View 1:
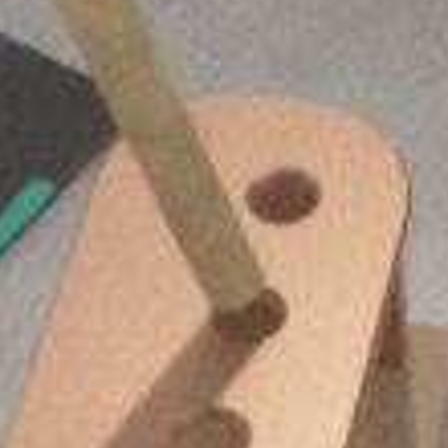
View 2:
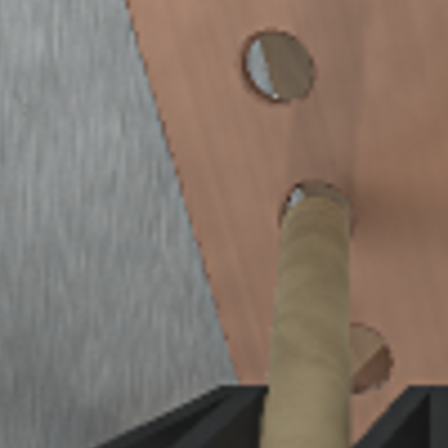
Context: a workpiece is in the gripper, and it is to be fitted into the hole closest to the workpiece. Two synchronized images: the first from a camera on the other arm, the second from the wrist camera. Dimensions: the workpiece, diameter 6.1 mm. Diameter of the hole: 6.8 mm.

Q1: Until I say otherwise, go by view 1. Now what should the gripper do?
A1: Swing the workpiece's rear end 14.8 degrees right and 10.2 degrees closer to the camera, pivoting on its tip. Move the workpiece 1 mm right. Then slide it straight in.
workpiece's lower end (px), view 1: [238, 293]
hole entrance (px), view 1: [248, 313]
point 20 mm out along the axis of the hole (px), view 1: [225, 155]
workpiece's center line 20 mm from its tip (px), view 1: [153, 119]
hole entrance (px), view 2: [316, 217]
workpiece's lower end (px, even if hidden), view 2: [316, 224]
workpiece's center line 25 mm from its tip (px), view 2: [312, 307]
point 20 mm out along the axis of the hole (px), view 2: [239, 277]
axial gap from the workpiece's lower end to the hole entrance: 2 mm
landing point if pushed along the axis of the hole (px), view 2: [324, 218]
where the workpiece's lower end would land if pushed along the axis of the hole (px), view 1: [241, 310]
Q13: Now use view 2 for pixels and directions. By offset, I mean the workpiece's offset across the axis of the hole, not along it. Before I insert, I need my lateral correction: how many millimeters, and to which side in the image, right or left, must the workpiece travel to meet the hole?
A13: 1 mm, left
